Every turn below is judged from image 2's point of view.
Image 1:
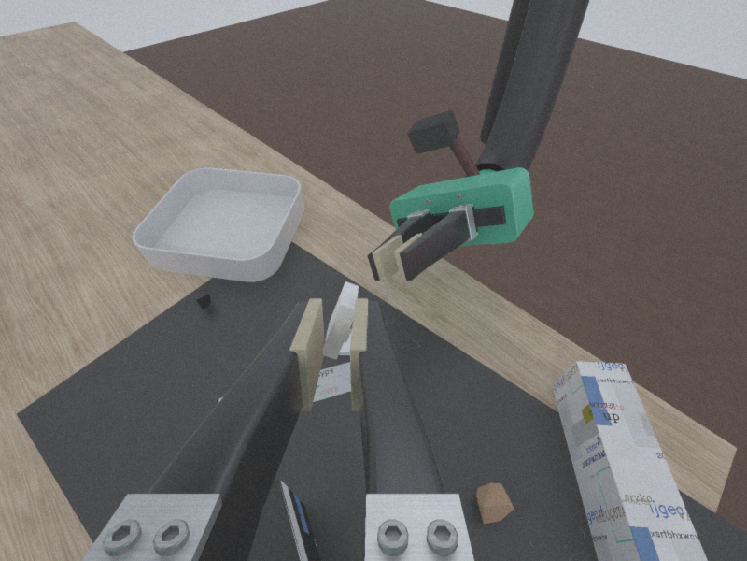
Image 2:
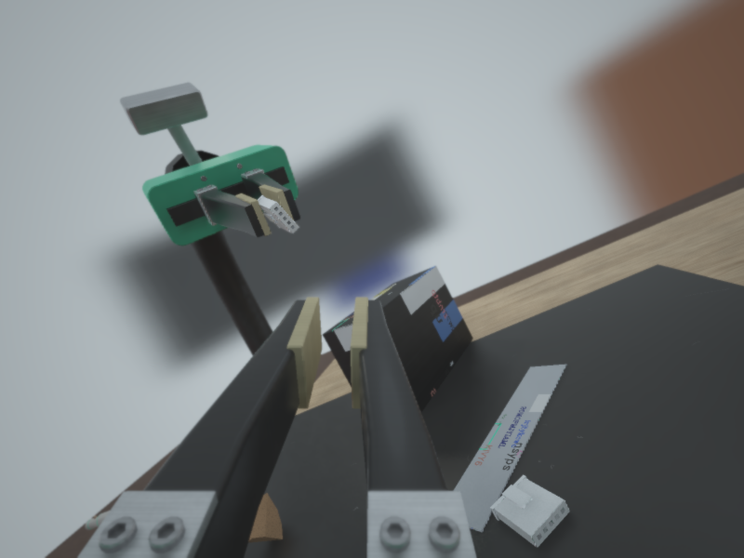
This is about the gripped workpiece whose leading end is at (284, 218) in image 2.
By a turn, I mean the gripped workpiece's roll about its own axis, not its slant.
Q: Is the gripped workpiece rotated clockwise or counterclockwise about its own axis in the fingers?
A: counterclockwise
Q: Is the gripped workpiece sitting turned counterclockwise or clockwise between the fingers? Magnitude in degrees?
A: 22 degrees counterclockwise
